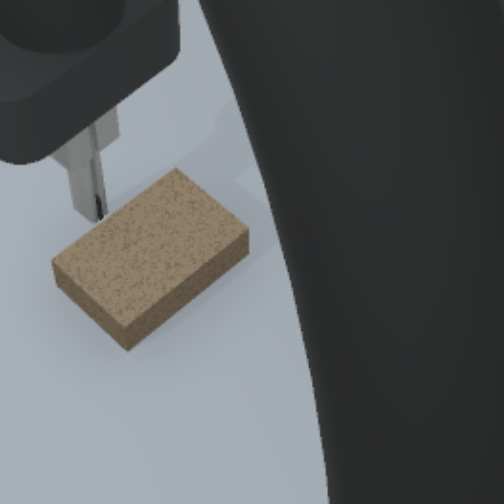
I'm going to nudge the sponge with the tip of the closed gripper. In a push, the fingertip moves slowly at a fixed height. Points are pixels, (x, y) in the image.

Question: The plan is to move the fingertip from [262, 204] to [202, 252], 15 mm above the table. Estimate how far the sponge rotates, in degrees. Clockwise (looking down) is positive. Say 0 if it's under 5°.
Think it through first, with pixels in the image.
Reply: In the image, it goes mostly left.
The center of mass is at [152, 256].
The push's line passes below the center of mass.
Pushing left, below the center of mass, turns it clockwise.
Answer: 8
